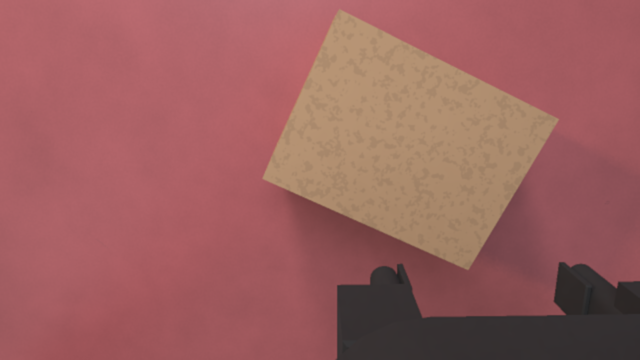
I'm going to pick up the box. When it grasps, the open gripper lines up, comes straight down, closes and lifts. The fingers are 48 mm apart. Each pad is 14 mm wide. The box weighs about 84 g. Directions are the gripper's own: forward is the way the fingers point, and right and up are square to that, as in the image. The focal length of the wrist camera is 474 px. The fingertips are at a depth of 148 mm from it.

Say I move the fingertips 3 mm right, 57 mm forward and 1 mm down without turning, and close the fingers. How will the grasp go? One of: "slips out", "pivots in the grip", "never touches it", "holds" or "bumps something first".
bumps something first

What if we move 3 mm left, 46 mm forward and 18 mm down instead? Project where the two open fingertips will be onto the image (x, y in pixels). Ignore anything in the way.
[373, 269] and [488, 267]

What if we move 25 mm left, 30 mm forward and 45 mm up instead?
[320, 126] and [458, 124]
